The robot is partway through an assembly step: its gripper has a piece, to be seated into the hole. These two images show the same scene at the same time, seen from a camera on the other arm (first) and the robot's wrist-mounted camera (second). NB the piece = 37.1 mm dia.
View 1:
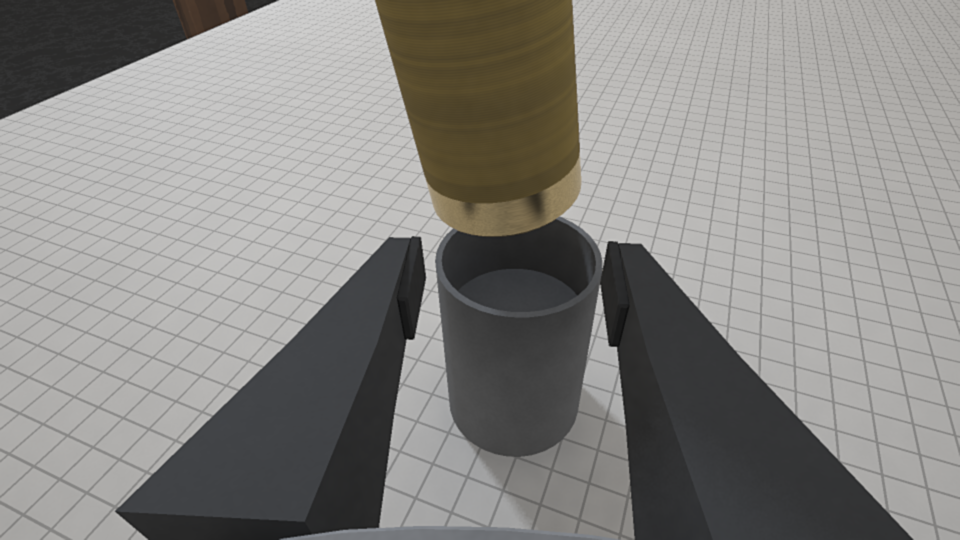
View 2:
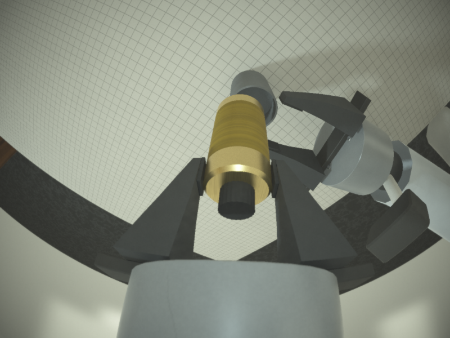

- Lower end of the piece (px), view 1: x=506, y=194
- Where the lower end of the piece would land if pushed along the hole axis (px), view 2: x=240, y=108

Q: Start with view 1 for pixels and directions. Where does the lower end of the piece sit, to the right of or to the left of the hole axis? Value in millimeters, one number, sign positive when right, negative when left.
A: -3.2

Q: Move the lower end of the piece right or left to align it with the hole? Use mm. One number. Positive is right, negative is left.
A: 3.2
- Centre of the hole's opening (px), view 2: x=253, y=108
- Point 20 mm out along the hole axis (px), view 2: x=254, y=119
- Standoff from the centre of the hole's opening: 11.6 mm
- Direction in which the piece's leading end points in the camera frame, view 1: [0.16, 0.73, 0.67]

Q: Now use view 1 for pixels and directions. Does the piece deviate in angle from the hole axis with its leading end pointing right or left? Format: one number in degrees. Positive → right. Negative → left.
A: 8.4

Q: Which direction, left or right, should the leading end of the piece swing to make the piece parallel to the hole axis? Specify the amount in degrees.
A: 8.4° left
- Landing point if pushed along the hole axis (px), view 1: x=506, y=231

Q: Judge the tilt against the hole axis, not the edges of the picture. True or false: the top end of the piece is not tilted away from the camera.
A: True

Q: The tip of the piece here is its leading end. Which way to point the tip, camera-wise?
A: Toward the camera.
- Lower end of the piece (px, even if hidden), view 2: x=240, y=113
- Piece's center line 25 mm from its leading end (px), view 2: x=239, y=133
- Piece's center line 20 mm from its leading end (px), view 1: x=494, y=122
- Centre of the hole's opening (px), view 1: x=518, y=256

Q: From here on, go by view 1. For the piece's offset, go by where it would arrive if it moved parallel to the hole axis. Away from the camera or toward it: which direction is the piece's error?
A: Away from the camera.

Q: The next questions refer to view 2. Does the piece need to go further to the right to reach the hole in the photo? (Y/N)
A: Y

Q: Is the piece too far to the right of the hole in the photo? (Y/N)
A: N
